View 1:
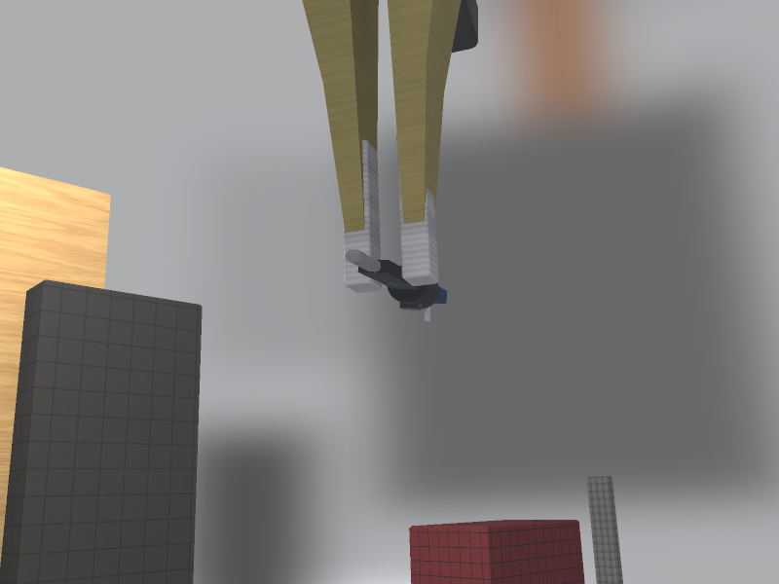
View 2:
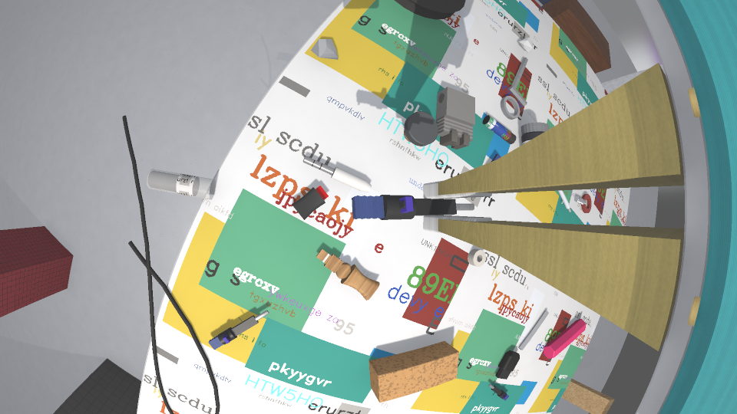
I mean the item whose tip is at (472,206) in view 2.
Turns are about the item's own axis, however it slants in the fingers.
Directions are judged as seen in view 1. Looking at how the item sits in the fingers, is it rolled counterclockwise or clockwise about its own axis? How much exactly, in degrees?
Clockwise, 9°

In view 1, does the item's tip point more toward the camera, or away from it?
Toward

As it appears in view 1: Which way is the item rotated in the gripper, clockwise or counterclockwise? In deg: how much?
Clockwise, 9°
